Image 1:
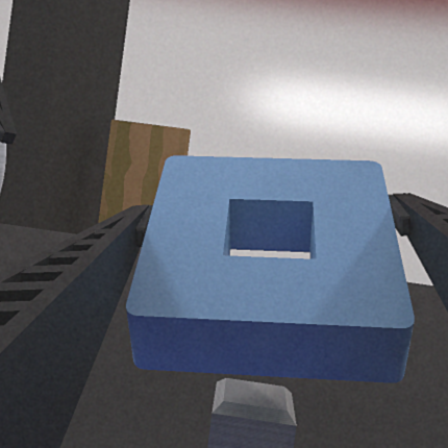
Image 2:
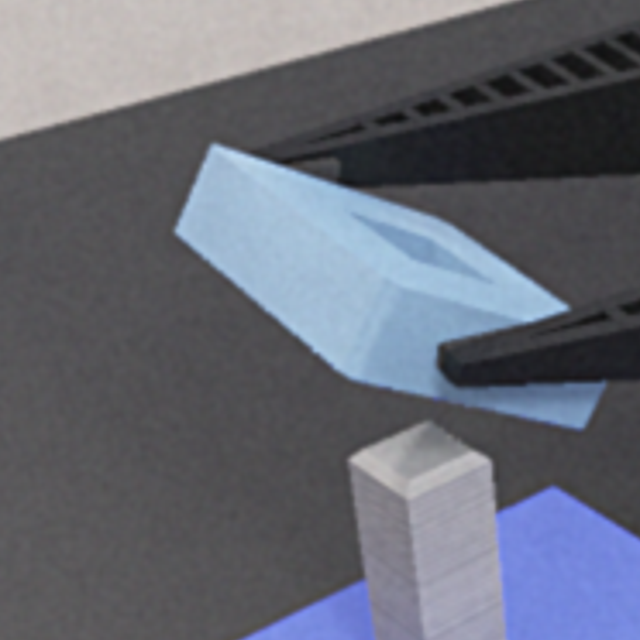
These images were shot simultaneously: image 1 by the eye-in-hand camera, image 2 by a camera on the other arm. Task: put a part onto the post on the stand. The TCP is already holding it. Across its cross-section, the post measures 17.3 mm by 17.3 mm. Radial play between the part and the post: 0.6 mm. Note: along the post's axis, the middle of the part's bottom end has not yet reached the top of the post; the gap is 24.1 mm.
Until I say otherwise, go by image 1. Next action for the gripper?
Swing the part's back end 4° to the right and 33° further from the camera, pivoting on its bottom. Shift the part 4.0 mm nearer to the camera. Then push it straight on.
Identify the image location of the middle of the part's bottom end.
[269, 279]
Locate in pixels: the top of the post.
[255, 393]
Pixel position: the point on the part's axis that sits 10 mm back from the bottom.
[269, 245]
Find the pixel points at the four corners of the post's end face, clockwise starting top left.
[226, 377], [284, 386], [287, 410], [223, 401]
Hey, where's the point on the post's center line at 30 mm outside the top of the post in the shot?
[272, 256]
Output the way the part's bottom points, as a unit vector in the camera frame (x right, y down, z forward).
[0.03, 0.85, 0.53]
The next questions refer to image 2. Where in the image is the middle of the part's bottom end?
[383, 332]
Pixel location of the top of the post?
[418, 450]
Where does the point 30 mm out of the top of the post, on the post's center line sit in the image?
[400, 291]
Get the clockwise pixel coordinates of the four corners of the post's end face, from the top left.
[363, 449], [427, 421], [473, 450], [409, 480]
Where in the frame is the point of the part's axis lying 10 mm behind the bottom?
[409, 277]
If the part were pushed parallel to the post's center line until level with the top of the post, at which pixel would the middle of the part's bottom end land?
[398, 458]
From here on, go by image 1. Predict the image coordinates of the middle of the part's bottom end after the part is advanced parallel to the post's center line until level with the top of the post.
[255, 386]
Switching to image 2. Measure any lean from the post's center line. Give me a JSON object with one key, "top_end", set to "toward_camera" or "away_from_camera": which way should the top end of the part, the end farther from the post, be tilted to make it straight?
{"top_end": "toward_camera"}
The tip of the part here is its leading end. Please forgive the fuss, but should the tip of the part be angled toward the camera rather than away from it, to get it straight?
No
